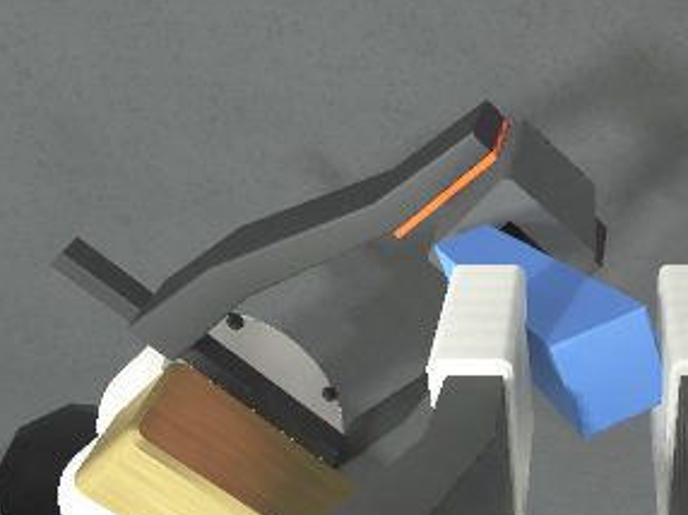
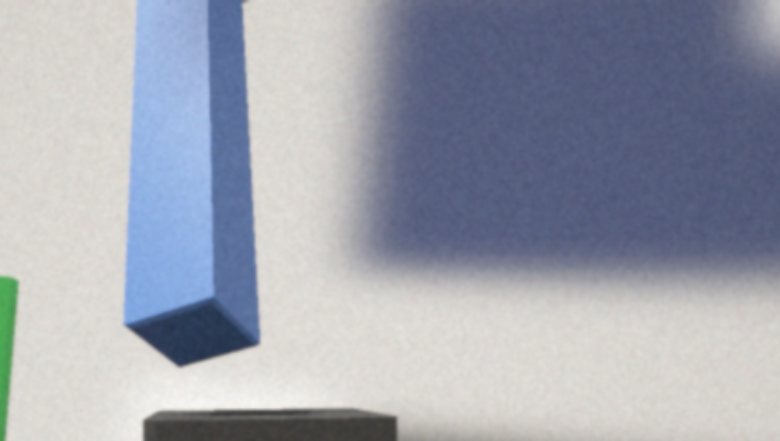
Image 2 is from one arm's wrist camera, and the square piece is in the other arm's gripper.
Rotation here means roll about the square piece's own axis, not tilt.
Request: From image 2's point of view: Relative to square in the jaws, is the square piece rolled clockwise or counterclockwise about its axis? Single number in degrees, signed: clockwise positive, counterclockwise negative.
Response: 19
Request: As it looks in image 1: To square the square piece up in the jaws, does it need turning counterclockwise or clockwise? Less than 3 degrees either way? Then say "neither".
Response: clockwise
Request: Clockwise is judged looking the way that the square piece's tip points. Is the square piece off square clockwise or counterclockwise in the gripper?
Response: counterclockwise
